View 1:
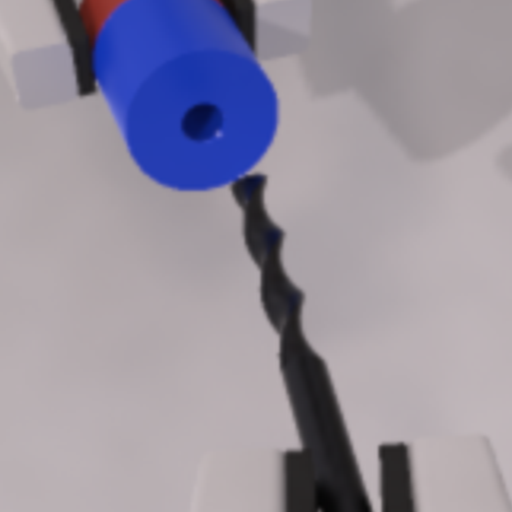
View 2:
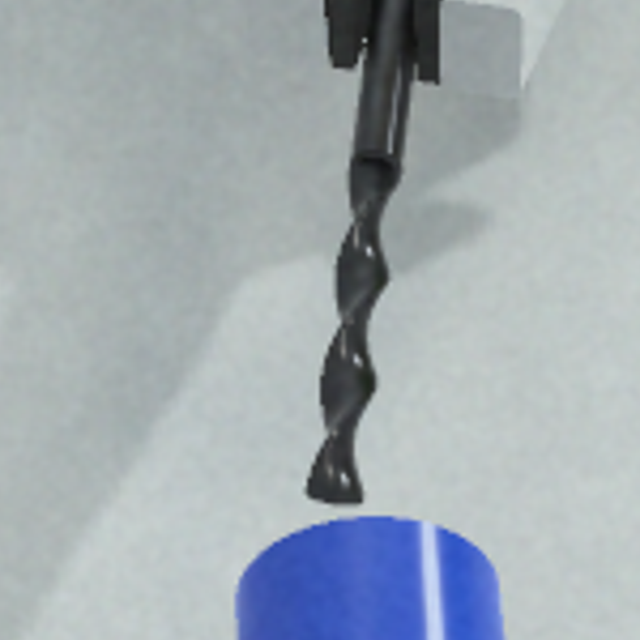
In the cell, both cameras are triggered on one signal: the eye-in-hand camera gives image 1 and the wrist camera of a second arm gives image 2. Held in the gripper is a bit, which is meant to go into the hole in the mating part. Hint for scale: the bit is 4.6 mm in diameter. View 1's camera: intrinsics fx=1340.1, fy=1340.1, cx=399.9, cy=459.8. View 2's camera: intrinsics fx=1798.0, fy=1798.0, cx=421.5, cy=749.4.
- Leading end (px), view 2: (335, 496)
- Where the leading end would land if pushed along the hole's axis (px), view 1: (221, 133)
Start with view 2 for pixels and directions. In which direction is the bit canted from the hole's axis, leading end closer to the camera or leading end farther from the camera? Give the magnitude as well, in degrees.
Farther, 2°
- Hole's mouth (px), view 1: (203, 123)
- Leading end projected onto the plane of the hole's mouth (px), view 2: (340, 616)
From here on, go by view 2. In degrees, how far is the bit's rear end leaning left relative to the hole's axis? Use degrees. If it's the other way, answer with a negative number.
-8
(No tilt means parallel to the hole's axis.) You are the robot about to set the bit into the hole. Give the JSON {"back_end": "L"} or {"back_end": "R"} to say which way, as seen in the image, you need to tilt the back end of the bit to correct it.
{"back_end": "L"}
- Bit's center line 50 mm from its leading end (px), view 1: (336, 480)
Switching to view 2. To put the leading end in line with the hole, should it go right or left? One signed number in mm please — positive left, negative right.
-2
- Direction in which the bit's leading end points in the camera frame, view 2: [-0.08, 0.87, -0.49]
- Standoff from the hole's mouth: 11 mm
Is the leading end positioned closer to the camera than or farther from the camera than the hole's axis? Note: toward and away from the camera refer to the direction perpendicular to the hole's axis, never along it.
Farther
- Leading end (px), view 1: (249, 182)
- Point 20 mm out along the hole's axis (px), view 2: (355, 390)
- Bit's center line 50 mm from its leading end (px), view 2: (391, 47)
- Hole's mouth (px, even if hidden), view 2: (368, 599)
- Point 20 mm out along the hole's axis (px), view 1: (253, 215)
